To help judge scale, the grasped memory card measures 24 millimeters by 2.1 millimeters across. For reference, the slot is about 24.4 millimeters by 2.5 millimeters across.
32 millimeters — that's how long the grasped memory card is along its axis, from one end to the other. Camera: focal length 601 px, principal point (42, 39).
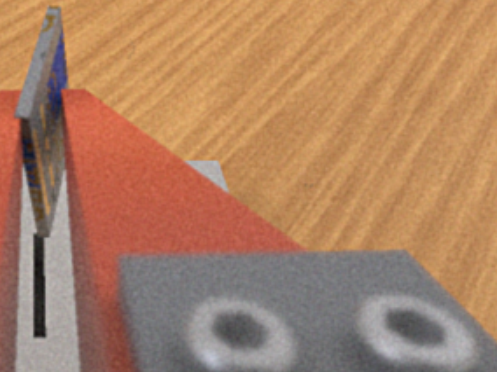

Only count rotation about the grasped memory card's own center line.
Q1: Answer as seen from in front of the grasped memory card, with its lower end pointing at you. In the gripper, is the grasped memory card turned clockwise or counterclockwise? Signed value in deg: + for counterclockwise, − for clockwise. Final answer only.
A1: 13
